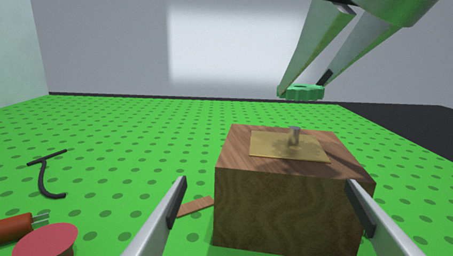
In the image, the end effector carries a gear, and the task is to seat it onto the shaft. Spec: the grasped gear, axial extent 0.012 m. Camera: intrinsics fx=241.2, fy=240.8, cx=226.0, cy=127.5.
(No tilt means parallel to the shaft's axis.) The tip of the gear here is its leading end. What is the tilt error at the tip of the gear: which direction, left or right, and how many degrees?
Right, 2°

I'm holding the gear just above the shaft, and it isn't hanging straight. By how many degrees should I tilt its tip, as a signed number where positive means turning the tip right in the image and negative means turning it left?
-2°
